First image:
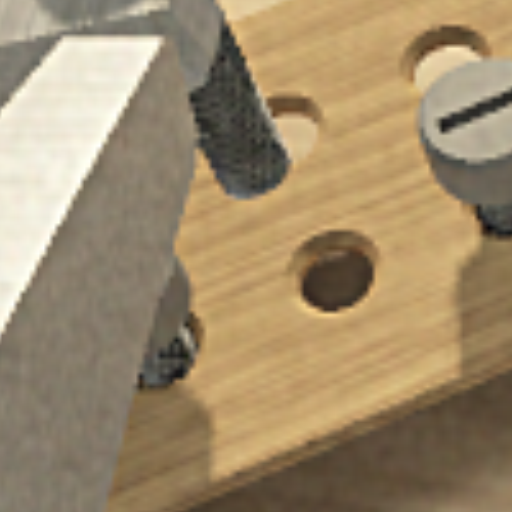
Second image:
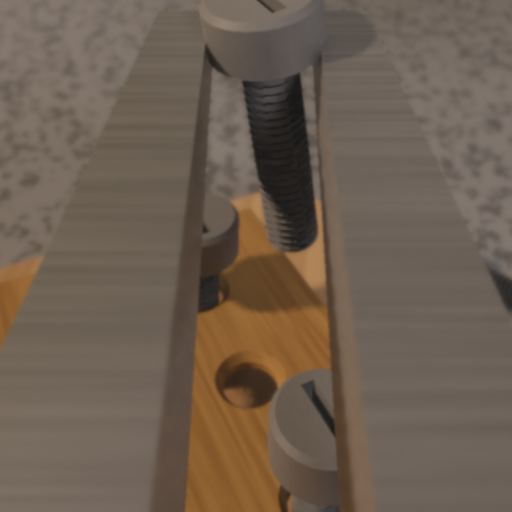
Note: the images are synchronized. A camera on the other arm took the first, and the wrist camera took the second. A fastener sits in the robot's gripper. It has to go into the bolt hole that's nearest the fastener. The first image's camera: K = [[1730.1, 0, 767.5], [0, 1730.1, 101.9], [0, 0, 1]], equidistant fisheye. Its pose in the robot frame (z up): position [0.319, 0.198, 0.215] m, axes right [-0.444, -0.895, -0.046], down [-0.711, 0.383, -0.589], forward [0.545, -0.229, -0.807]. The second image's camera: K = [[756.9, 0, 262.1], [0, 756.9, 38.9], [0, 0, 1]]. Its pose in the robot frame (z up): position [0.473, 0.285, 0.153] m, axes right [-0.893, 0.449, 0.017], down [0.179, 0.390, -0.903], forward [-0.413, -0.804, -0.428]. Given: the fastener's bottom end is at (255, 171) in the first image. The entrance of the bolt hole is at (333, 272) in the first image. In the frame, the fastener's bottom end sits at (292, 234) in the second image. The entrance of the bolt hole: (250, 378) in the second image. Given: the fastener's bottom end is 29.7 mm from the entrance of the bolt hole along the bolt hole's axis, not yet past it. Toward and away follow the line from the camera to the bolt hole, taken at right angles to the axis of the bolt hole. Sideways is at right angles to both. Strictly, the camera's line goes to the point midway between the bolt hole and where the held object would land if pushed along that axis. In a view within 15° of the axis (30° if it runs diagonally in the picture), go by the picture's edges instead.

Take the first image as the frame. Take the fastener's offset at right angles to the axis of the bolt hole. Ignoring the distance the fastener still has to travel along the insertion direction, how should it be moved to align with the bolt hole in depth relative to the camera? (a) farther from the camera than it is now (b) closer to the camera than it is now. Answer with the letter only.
a
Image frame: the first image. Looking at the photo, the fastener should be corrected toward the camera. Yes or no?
No
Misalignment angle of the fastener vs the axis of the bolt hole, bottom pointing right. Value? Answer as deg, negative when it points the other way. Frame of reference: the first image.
0.6
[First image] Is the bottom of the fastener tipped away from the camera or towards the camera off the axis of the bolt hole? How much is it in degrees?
9.6° towards
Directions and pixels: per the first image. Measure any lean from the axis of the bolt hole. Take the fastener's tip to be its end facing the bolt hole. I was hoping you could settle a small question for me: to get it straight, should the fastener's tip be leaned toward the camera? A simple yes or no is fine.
No
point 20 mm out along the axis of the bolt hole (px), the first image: (286, 176)
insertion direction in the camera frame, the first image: [0.05, 0.59, 0.81]
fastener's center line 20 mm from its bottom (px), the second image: (278, 127)
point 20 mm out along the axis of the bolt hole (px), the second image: (252, 286)
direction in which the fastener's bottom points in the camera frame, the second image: [0.12, 0.85, 0.51]
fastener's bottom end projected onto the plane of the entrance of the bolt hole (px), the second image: (286, 376)
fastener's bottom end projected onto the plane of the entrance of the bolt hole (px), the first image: (330, 317)
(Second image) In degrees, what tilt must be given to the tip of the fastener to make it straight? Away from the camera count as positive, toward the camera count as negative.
-5.7°
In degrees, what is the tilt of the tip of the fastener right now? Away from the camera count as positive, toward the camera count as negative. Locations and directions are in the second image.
+5.7°
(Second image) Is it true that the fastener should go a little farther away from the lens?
No
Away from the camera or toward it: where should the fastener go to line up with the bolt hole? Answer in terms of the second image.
Toward it
